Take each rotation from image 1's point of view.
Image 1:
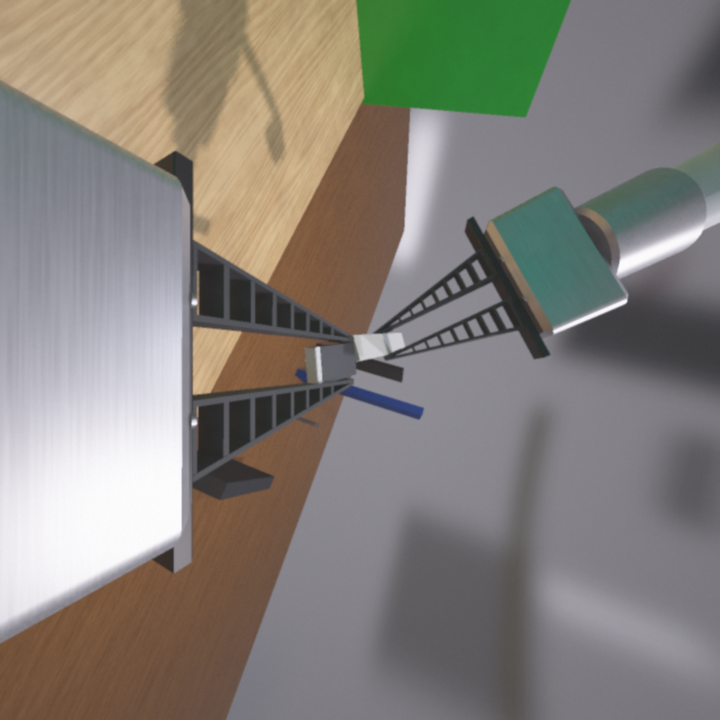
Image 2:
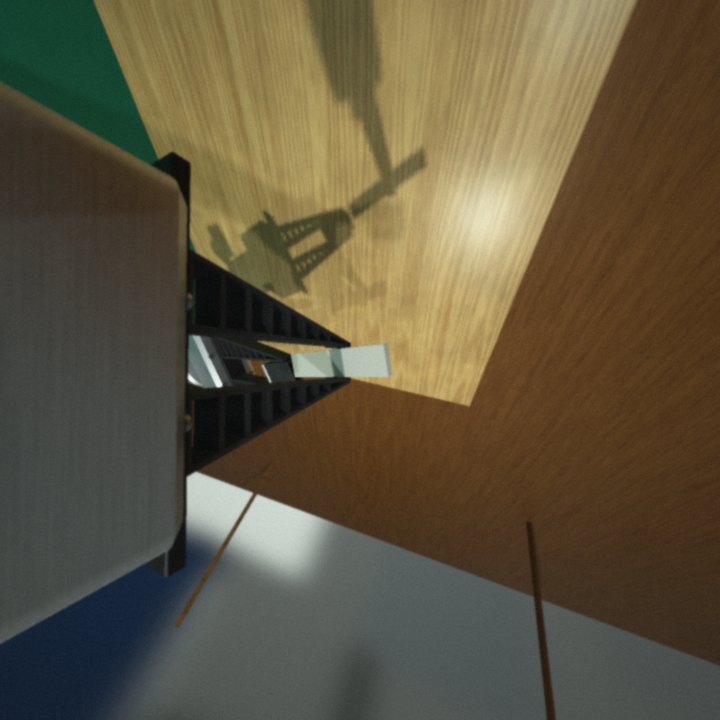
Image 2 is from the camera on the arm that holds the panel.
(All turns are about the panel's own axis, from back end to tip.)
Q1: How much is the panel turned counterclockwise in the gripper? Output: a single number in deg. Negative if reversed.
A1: -11
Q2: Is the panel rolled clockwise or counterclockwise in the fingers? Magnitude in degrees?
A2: Clockwise, 11 degrees
